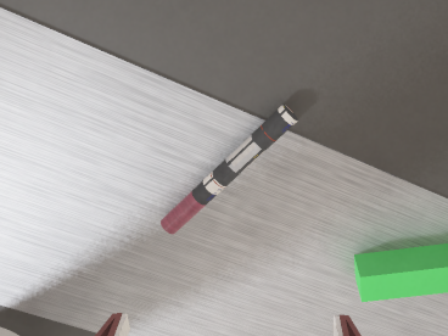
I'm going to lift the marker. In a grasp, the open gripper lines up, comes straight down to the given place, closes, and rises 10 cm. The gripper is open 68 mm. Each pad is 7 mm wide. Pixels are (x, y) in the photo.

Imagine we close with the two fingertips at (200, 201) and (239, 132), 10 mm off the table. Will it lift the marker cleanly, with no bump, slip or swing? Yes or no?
No
